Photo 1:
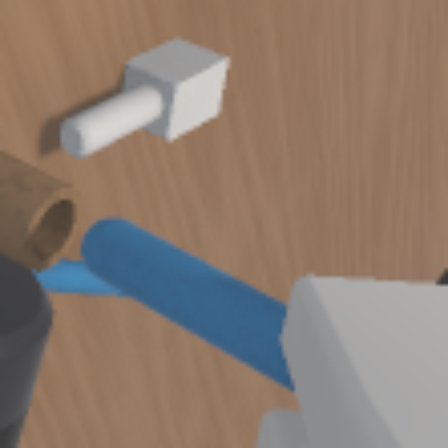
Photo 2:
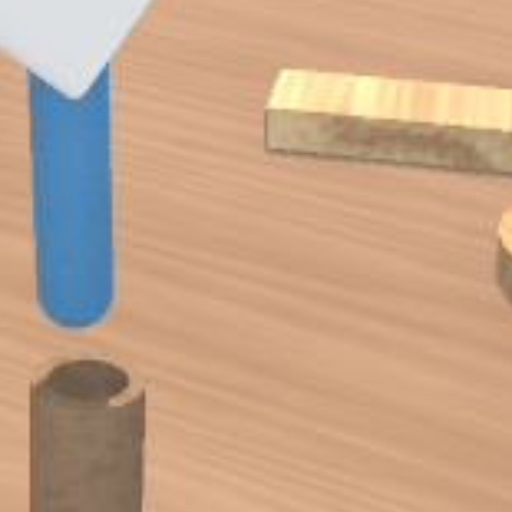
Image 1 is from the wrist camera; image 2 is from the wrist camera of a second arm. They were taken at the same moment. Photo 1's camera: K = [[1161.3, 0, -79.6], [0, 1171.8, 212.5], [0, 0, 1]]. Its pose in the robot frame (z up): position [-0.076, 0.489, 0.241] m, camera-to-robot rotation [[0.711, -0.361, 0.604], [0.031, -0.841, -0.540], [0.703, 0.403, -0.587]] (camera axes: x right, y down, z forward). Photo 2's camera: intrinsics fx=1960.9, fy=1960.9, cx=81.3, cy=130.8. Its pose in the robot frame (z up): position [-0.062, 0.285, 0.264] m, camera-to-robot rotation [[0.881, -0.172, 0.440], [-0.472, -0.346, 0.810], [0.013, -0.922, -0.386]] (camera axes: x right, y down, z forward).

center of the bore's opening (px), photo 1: (54, 229)
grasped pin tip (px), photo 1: (88, 236)
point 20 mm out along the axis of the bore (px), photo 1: (206, 311)
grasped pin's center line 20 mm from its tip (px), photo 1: (245, 323)
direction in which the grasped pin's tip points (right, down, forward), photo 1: [-0.67, -0.41, 0.62]
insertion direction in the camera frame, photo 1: [-0.70, -0.40, 0.59]
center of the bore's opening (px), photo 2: (87, 380)
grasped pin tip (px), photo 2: (76, 323)
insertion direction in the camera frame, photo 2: [-0.01, 0.92, 0.39]
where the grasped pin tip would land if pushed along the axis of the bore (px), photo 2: (75, 372)
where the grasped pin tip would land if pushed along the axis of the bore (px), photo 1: (53, 217)
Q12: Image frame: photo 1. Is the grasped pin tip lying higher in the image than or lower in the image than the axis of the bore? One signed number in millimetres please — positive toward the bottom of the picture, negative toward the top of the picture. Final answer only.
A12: -1.1
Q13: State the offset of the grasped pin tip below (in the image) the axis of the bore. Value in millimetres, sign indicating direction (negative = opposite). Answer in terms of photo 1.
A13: -1.1
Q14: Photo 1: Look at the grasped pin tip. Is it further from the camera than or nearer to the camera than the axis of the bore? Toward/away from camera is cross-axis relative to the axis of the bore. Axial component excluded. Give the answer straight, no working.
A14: nearer
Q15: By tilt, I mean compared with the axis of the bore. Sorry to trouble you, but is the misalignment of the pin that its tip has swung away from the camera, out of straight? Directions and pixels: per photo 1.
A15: Yes
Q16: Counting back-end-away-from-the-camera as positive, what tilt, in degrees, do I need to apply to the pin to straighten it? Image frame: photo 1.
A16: 2 degrees
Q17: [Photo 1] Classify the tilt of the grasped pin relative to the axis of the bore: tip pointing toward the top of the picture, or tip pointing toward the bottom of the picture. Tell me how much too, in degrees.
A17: up, 1 deg
